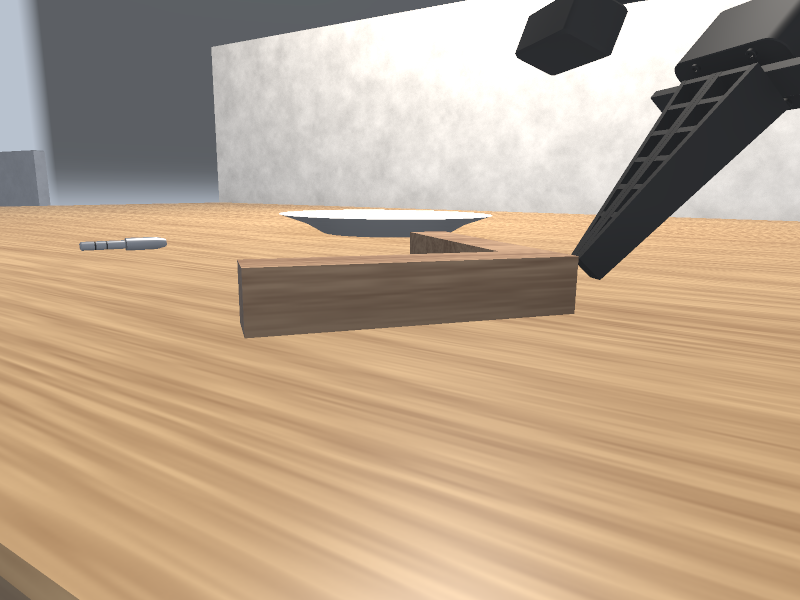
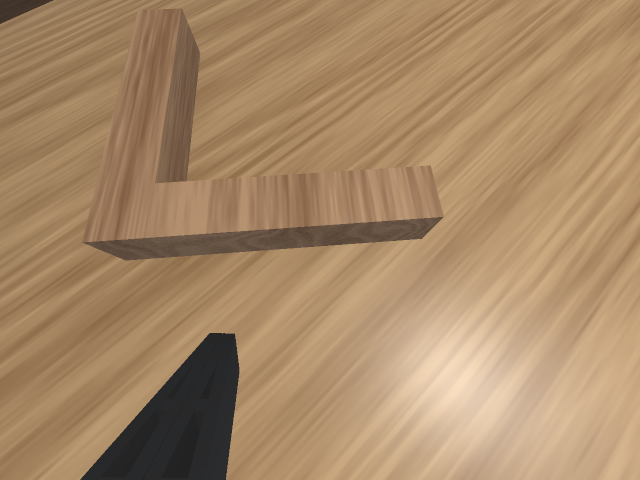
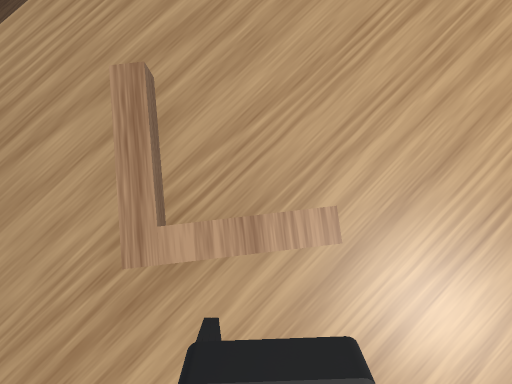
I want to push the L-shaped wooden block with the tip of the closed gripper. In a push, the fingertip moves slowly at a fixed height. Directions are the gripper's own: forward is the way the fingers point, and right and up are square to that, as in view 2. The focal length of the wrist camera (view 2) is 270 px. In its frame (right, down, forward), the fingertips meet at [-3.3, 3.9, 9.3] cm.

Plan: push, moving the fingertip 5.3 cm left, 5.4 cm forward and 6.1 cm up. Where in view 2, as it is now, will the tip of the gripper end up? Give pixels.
[130, 155]

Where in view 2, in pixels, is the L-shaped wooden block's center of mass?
[216, 161]

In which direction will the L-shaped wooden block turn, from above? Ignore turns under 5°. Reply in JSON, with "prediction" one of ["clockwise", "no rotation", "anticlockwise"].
{"prediction": "clockwise"}
